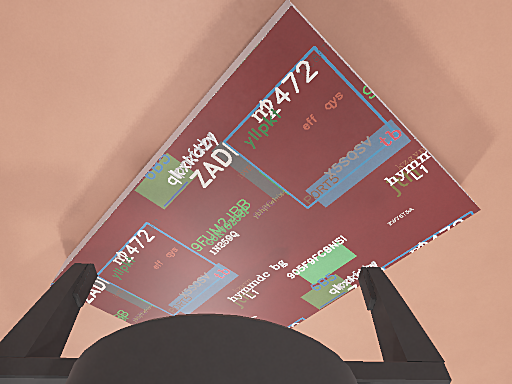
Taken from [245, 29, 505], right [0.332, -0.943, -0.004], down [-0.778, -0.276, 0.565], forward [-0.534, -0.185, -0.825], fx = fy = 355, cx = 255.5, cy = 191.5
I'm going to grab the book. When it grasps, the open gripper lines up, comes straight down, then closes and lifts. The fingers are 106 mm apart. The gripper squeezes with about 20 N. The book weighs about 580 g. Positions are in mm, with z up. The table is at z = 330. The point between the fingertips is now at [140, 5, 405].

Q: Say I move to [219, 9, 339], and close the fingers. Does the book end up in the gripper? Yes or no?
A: No
